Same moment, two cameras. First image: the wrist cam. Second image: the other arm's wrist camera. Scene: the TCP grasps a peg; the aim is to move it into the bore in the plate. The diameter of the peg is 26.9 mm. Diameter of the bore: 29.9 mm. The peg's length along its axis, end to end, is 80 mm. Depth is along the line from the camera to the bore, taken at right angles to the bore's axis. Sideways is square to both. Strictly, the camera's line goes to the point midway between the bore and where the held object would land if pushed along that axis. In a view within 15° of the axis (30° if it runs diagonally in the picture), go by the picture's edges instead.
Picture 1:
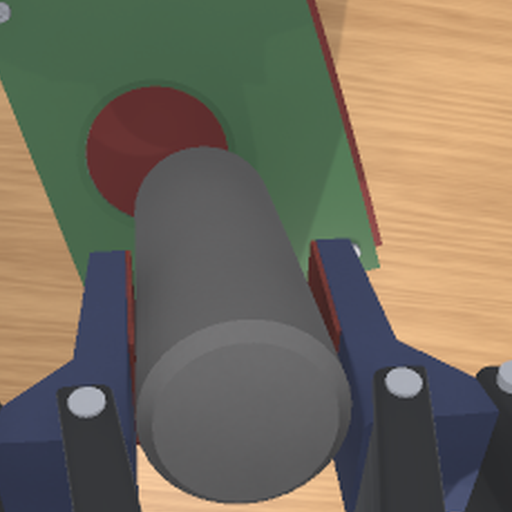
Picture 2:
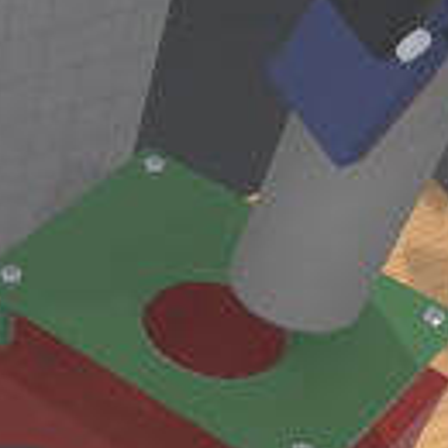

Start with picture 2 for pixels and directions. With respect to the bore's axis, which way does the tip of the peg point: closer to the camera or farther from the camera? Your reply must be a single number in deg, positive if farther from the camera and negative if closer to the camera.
-4.1
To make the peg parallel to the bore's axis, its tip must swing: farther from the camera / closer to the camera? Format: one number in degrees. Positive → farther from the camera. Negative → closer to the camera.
4.1
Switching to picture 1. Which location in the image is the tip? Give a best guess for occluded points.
[202, 209]
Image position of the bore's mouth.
[156, 157]
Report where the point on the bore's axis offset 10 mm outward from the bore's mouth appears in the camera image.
[153, 171]
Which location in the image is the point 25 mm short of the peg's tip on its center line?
[212, 256]
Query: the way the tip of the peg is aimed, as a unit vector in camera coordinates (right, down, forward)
[0.03, -0.47, 0.88]
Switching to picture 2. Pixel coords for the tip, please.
[291, 294]
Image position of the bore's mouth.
[216, 322]
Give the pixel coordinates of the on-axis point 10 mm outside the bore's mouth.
[229, 285]
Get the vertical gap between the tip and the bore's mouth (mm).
9.8
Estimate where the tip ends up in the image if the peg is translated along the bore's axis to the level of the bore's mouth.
[276, 330]
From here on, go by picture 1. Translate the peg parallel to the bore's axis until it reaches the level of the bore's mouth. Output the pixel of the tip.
[202, 193]
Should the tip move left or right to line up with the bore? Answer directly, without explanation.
left
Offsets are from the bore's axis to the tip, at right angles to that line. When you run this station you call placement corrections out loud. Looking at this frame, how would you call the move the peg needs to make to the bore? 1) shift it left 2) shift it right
1
